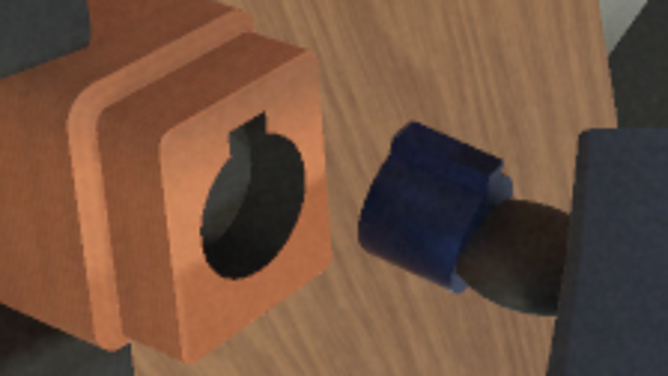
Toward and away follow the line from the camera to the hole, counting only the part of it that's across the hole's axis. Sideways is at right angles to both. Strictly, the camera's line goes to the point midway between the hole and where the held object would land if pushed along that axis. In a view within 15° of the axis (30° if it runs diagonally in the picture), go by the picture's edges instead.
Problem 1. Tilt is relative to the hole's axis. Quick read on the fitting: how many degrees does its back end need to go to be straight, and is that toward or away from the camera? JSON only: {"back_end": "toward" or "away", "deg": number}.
{"back_end": "toward", "deg": 16}
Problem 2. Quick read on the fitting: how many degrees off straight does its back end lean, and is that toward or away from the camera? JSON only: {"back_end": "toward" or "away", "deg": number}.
{"back_end": "away", "deg": 16}
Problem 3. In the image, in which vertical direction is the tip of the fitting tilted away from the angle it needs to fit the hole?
Up
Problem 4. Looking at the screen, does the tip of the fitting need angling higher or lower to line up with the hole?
Lower
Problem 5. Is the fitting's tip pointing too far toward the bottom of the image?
No
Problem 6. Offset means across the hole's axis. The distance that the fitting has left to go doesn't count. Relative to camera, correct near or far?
Near
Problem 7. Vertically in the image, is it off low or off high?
High
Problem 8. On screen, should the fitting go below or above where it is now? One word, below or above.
below
